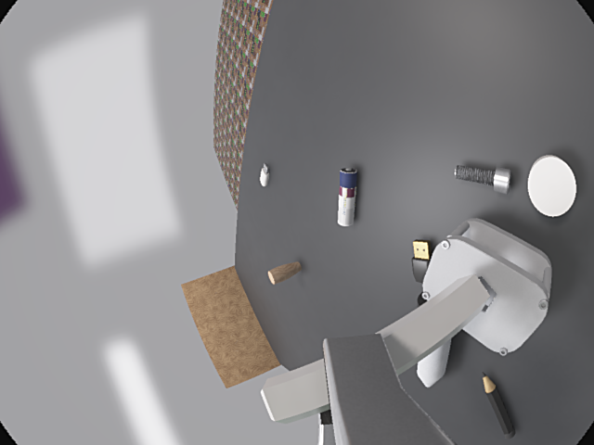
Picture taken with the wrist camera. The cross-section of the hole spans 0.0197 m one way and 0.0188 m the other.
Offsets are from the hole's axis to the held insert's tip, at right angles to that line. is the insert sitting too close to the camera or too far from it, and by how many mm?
too close to the camera, 8.0 mm
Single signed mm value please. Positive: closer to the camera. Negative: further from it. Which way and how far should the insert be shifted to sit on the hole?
-8.0
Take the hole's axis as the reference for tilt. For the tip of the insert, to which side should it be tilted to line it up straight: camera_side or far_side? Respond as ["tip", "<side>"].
["tip", "far_side"]
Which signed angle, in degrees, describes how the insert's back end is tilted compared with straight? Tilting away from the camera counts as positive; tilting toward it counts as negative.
+12°
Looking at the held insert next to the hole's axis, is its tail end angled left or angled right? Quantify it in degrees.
13° left
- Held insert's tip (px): (474, 291)
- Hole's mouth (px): (477, 295)
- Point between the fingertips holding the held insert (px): (345, 361)
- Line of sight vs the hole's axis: 37°
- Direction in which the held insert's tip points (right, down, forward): [0.92, -0.36, 0.13]
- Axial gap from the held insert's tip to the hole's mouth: 0.0095 m
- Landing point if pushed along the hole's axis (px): (481, 280)
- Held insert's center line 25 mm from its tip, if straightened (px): (449, 325)
